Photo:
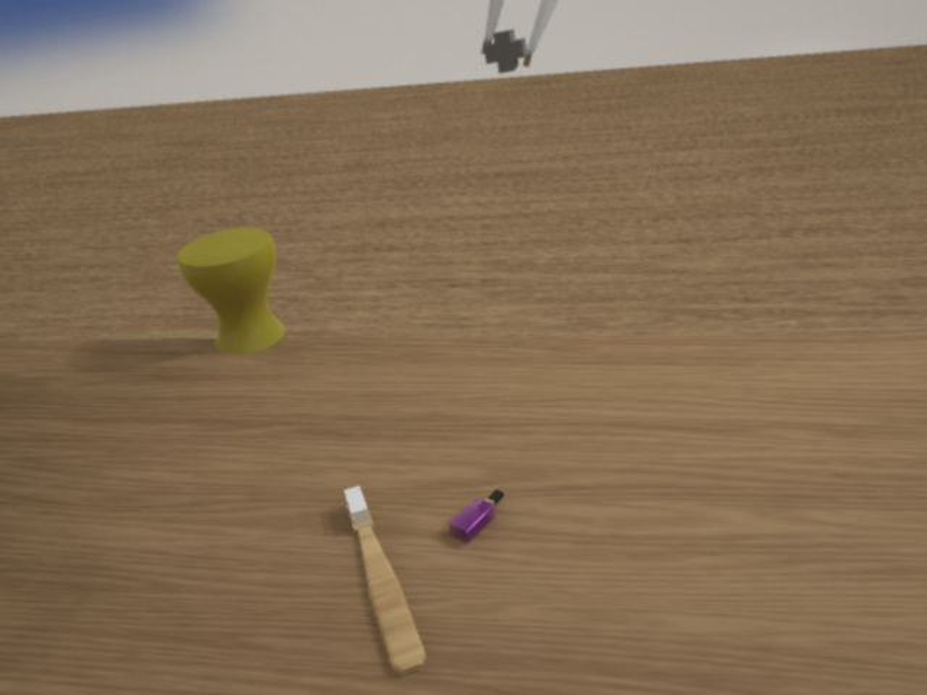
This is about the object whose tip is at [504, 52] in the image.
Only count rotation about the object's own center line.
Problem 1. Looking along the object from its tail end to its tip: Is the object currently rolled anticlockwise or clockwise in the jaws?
Clockwise
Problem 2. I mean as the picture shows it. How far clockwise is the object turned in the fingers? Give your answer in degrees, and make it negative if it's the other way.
-25
